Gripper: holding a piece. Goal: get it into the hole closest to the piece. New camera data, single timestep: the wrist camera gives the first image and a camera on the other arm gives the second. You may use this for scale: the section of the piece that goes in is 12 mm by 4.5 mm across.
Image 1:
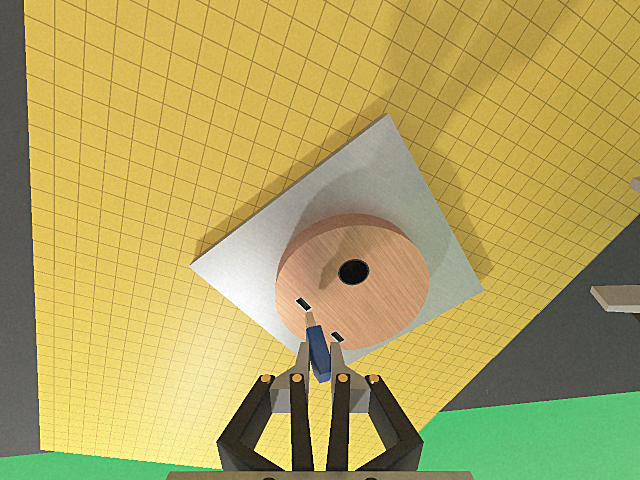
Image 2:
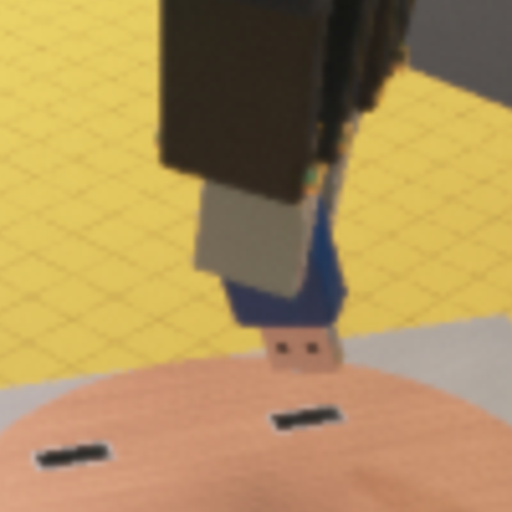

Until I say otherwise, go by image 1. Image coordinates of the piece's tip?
[308, 316]
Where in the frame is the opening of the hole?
[303, 304]
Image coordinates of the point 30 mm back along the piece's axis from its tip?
[320, 361]
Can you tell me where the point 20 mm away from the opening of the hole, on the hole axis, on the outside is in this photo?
[304, 325]
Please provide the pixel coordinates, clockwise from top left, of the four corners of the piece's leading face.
[305, 312], [312, 310], [311, 321], [305, 322]
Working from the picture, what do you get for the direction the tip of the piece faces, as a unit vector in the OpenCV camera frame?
[-0.27, -0.64, 0.72]
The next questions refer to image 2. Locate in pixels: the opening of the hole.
[306, 418]
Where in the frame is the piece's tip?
[308, 364]
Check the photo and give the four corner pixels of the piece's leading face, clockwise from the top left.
[279, 355], [345, 356], [338, 374], [272, 373]
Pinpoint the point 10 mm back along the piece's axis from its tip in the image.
[294, 319]
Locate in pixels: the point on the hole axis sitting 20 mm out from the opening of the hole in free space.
[313, 320]
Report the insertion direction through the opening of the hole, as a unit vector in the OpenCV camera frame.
[-0.06, 0.76, 0.65]
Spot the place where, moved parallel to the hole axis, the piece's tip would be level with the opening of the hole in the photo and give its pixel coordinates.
[304, 427]
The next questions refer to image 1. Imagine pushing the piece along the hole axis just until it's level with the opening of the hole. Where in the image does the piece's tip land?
[307, 303]
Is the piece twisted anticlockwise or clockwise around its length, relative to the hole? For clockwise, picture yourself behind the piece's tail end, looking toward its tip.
Clockwise
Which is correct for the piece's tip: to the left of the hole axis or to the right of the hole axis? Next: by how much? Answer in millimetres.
Right, 2.8 mm
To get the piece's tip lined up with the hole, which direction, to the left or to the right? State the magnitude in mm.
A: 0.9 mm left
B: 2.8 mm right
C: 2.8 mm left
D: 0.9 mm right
C
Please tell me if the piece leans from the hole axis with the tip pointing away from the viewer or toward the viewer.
Toward
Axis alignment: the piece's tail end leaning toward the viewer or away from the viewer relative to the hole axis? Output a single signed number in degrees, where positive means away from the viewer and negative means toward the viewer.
14
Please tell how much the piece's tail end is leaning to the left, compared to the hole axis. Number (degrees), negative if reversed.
-11
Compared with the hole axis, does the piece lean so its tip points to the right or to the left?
Left
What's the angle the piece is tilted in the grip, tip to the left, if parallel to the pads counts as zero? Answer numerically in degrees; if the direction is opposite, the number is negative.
15
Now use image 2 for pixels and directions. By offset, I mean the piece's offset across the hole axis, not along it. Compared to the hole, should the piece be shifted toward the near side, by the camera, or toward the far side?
Toward the far side, 2.8 mm.
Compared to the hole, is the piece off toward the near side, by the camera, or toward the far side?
Toward the near side, 2.8 mm.
